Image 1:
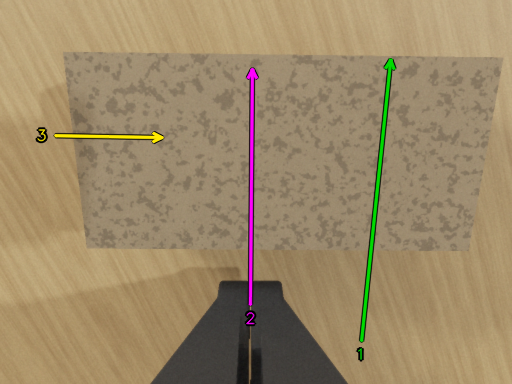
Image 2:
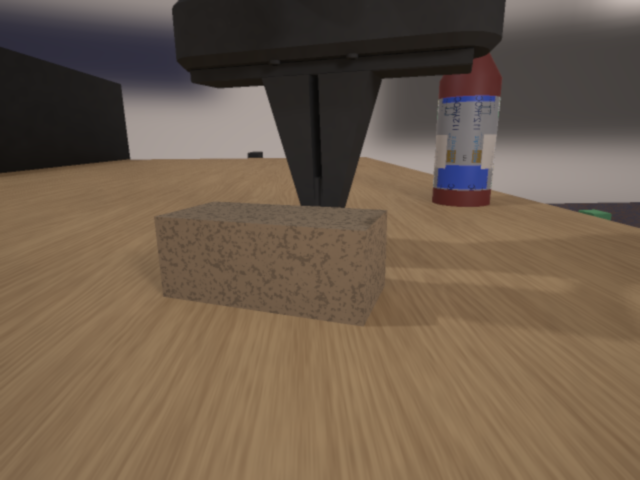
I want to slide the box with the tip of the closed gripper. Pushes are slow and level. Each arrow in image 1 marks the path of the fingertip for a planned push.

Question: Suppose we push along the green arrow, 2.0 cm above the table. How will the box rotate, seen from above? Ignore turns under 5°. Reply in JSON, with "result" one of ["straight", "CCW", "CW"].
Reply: {"result": "CCW"}
